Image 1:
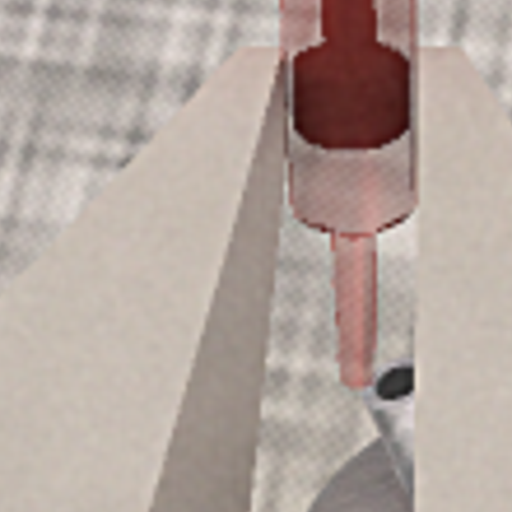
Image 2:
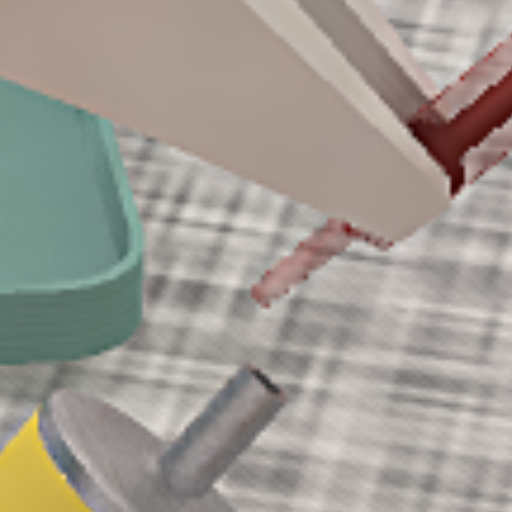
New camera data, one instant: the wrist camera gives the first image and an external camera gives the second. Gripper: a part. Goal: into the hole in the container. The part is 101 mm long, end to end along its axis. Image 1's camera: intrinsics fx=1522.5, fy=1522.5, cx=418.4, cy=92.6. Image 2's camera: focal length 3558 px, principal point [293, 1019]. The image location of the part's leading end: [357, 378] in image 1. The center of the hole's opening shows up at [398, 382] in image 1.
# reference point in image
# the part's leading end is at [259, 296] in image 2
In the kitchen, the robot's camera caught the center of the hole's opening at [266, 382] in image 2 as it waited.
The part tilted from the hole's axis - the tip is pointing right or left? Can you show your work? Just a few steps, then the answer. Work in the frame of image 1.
Tip at [357, 378]
30 mm back along its center line: [351, 130]
If it were straight, that would be at [249, 146]
The difference has a component of 98.9 px right
At about 10.45 px/mm, that's 98.9 / 10.45 = 9.5 mm
Its tail end leans asin(9.5 / 30) = 18° that way, so its tip points left
Answer: Left

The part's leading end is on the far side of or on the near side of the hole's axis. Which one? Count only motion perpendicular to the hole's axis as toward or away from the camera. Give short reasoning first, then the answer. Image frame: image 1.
Image 1: tip at [357, 378], hole at [398, 382]
Image 2: tip at [259, 296], hole at [266, 382]
Let g be the gap along the axis, d the offset away from image 1's camera, and s the offset to the right in image 1
s ≈ -3.8 mm
In image 1 it looks 2.2 mm out along the axis: 0.8 g + 0.6 d + 0.01 s = 2.2
In image 2 it looks -9.2 mm across the axis (right is positive): 0.73 d + 0.68 s = -9.2
Solving: g = 9.6 mm, d = -9.1 mm
Answer: Near side

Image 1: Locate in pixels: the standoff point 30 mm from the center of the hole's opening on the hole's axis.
[302, 169]

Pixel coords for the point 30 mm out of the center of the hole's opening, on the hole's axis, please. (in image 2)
[399, 233]

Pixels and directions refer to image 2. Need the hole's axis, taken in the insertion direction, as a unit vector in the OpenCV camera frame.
[-0.66, 0.67, 0.34]

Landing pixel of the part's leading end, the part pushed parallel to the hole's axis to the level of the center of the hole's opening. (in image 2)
[217, 344]

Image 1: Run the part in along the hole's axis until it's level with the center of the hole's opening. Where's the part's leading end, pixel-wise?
[388, 443]

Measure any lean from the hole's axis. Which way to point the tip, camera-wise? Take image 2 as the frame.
Toward the camera.

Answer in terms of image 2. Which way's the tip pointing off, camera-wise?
Away from the camera.
